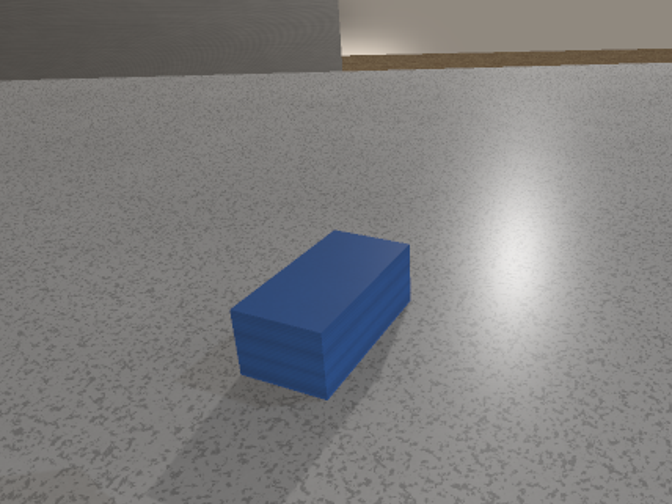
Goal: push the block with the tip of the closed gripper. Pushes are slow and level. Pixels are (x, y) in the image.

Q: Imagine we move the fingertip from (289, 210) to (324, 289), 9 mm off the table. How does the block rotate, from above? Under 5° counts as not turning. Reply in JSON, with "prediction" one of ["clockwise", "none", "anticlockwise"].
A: {"prediction": "clockwise"}
